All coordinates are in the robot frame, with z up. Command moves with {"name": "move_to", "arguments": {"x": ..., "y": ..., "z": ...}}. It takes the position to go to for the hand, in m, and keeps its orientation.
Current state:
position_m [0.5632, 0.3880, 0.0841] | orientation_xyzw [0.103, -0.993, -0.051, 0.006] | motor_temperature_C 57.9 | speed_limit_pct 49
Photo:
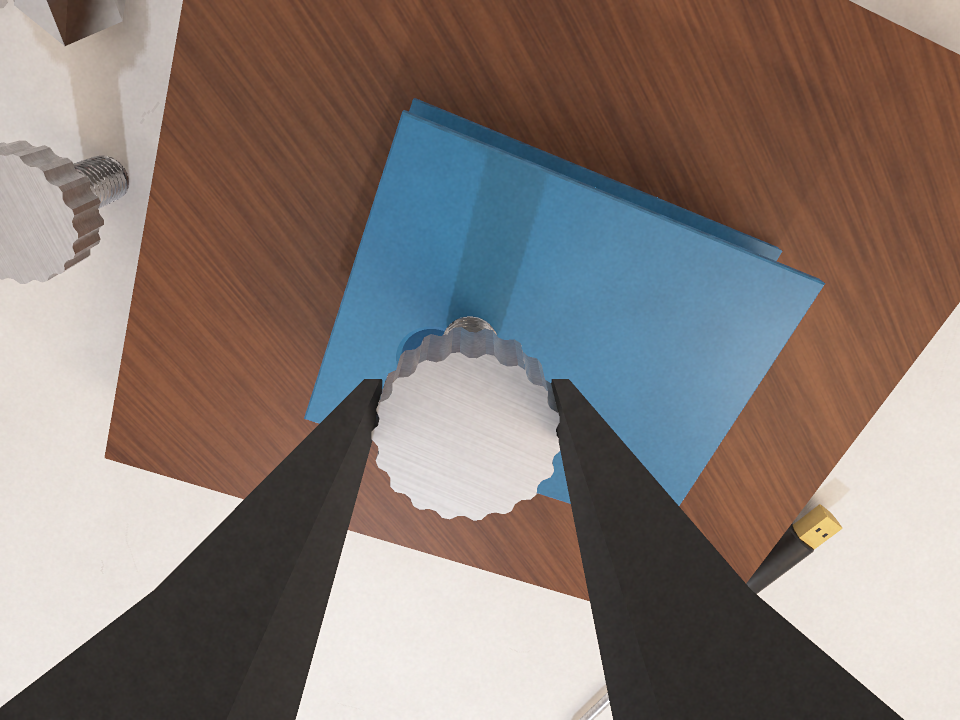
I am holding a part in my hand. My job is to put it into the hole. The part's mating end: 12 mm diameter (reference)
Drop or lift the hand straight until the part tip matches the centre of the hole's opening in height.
{"name": "move_to", "arguments": {"x": 0.5632, "y": 0.3880, "z": 0.0820}}

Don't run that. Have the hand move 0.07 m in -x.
{"name": "move_to", "arguments": {"x": 0.4932, "y": 0.3880, "z": 0.0841}}
